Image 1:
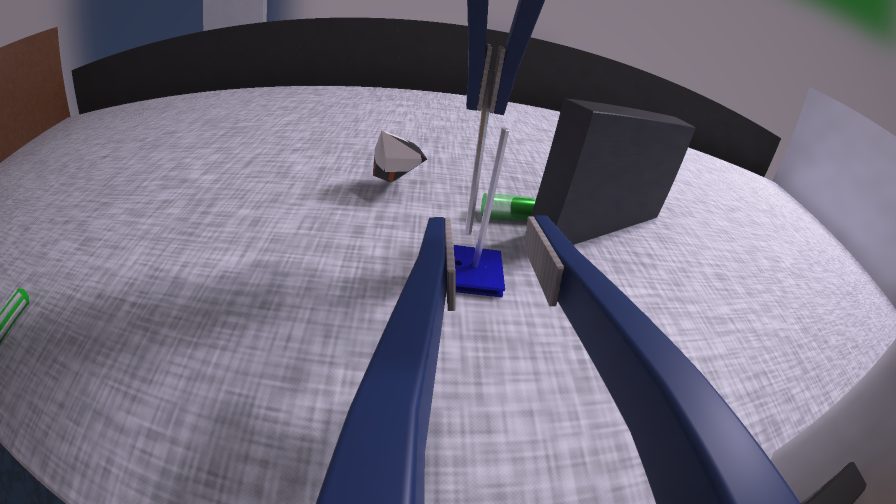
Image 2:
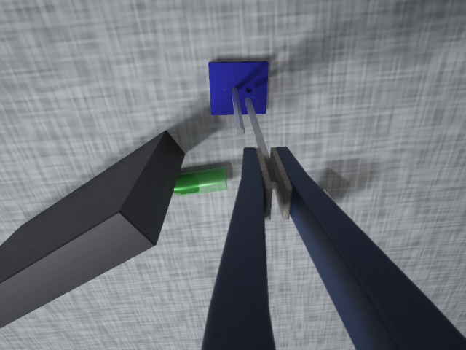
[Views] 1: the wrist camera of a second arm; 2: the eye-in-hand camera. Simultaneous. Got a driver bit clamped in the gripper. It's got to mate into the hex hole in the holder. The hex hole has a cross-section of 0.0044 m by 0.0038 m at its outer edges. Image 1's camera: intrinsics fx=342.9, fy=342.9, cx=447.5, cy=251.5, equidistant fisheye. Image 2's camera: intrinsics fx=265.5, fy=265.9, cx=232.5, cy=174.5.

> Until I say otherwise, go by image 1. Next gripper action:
Tilt the driver bit's back end 2.4 degrees right and 5.5 degrees toward the camera, pivoting on its tip. Roll it 7.1 degrees clockwise, as seen from its back end. Move the driver bit 2.0 mm left and 2.2 mm toward the camera. Then guide it straight in.
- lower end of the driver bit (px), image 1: (467, 233)
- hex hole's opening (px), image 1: (458, 263)
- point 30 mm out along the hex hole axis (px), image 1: (467, 216)
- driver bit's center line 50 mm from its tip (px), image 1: (481, 138)
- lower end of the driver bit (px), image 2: (247, 100)
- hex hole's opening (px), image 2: (248, 89)
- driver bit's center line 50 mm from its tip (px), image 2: (259, 139)
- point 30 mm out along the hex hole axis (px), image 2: (253, 101)
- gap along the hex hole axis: 18.9 mm
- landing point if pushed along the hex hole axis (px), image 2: (245, 92)
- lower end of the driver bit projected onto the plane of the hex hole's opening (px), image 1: (462, 261)
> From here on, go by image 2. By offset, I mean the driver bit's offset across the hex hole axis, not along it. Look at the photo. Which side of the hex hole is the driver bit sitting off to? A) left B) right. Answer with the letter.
A
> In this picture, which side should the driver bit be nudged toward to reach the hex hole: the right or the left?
It should be nudged toward the right.
